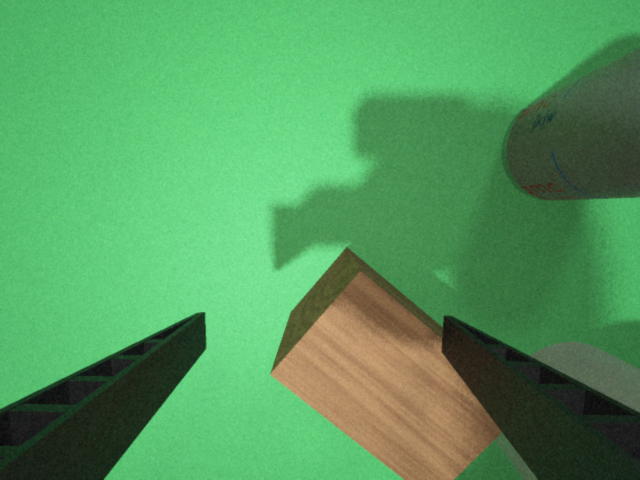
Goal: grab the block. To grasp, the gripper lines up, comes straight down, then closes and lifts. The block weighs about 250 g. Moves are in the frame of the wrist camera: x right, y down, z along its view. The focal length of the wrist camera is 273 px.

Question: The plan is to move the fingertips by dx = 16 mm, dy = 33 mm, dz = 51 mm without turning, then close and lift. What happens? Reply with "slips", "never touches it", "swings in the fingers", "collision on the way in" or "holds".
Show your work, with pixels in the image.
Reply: Open fingertips: (269, 357) and (431, 360)
Their height above the table: 32 mm
Way in: a finger hits the block at (473, 427).
Answer: collision on the way in

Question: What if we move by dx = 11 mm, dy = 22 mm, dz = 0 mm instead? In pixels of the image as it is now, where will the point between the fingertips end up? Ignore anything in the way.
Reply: (351, 385)

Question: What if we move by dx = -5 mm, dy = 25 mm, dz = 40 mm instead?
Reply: (313, 353)

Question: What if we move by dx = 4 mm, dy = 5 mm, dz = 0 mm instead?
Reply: (332, 344)

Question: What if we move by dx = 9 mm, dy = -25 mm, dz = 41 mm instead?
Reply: (338, 262)

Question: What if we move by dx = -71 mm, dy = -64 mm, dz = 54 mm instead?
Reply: (204, 195)

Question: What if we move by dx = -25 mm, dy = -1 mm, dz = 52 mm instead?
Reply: (279, 300)

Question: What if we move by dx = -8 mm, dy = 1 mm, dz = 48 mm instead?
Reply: (308, 305)

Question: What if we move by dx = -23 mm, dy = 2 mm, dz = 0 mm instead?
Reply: (266, 337)
